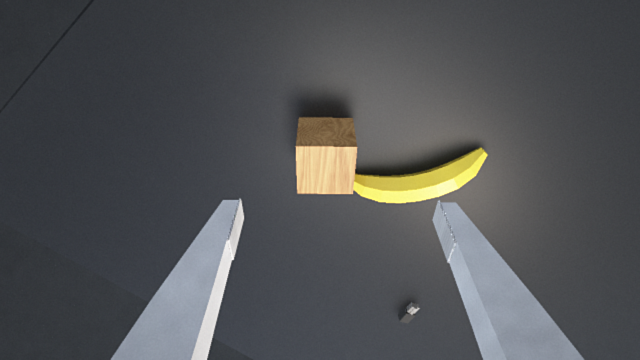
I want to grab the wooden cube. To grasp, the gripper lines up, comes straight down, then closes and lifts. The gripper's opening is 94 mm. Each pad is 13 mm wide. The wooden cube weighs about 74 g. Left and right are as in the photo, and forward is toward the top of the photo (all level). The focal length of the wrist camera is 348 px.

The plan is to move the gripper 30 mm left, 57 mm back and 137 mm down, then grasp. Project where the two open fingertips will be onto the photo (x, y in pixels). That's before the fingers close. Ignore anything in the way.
(244, 151) and (349, 152)

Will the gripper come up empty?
Yes

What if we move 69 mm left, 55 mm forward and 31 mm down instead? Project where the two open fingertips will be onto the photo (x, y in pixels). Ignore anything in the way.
(87, 74) and (291, 76)

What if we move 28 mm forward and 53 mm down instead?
(252, 106) and (420, 108)

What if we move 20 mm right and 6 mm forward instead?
(283, 198) and (480, 200)

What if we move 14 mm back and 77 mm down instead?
(265, 147) and (402, 149)
